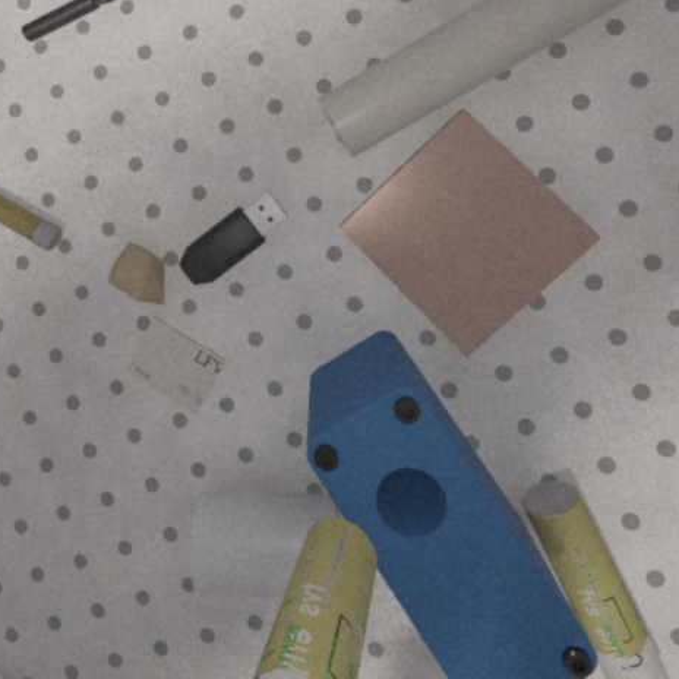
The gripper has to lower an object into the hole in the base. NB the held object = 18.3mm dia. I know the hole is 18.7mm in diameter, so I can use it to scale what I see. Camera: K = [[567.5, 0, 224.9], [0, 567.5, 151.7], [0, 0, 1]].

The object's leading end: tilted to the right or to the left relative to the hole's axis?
Right

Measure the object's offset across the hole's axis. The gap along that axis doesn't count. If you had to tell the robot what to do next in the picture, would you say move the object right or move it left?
I'd say move it right.

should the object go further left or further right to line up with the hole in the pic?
further right

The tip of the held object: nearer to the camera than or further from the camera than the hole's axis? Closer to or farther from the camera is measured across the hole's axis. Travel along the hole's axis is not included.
Further

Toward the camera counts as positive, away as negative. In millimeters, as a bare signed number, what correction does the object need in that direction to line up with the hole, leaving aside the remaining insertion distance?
4.4

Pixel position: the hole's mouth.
(411, 502)

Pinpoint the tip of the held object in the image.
(340, 553)

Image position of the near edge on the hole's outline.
(405, 467)

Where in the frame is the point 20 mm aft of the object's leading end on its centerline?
(324, 612)

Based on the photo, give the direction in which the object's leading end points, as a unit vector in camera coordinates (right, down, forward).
[0.37, 0.00, 0.93]

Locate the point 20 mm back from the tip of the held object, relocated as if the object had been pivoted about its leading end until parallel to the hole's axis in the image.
(343, 615)

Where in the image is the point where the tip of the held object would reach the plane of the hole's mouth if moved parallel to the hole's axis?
(338, 522)
